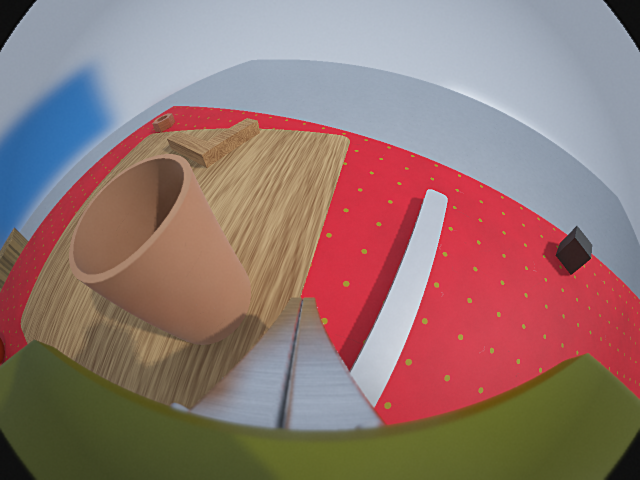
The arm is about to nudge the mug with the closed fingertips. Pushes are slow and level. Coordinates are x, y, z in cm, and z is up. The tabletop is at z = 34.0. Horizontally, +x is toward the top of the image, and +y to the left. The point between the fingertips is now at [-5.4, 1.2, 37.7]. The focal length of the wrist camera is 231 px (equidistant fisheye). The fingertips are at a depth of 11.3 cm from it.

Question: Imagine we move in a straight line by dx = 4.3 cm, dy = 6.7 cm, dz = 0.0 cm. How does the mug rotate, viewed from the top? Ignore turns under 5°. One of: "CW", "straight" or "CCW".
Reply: CCW

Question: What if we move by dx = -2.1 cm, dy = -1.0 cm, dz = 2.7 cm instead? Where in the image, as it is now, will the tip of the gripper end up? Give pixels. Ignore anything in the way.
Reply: [322, 338]

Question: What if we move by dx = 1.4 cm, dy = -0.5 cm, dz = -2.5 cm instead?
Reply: [315, 300]
